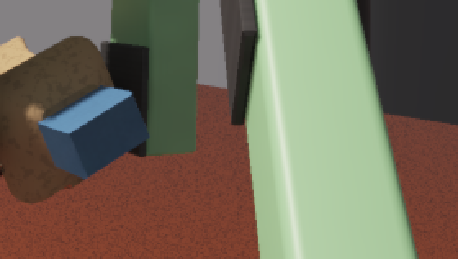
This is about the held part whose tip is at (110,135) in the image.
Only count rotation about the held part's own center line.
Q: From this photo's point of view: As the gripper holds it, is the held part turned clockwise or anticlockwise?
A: Anticlockwise
